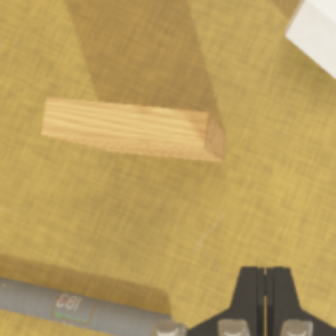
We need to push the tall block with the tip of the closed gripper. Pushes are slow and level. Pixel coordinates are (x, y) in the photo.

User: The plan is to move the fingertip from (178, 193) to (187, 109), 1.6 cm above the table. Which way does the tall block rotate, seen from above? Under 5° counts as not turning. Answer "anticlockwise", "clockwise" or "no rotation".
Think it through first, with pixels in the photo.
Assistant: In the photo, it goes mostly up.
The center of mass is at (152, 135). Projected to the push's height, it's at (165, 141).
The push's line passes right of the center of mass.
Pushing up, right of the center of mass, turns it counterclockwise.
Answer: anticlockwise
